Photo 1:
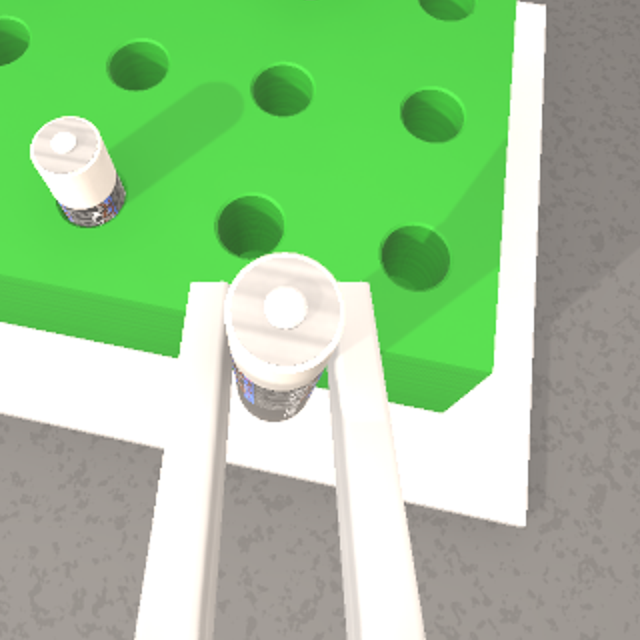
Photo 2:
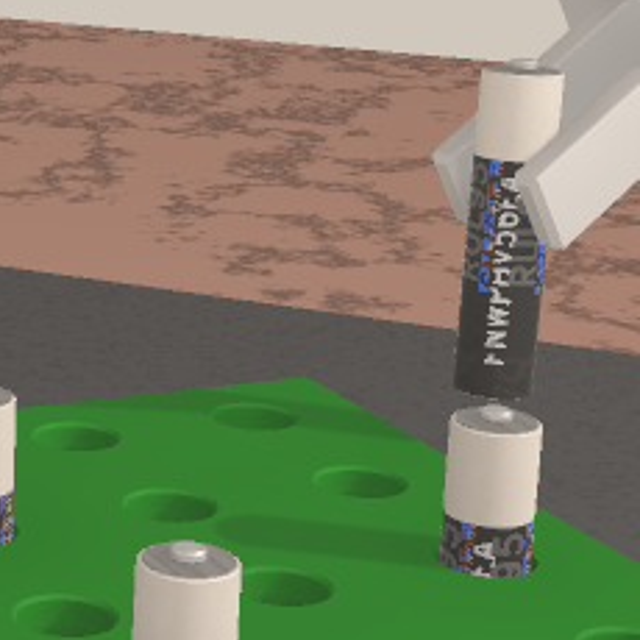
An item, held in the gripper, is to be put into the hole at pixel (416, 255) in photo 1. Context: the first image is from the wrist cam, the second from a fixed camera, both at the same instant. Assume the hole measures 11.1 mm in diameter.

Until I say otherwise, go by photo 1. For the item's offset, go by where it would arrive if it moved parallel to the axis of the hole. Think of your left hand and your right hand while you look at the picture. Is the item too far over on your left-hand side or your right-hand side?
It's too far over on the left-hand side.

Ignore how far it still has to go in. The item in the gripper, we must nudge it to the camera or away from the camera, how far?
Away from the camera, 27.8 mm.

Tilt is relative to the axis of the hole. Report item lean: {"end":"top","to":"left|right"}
{"end":"top","to":"right"}

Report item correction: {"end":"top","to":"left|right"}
{"end":"top","to":"left"}

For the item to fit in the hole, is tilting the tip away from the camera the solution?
No
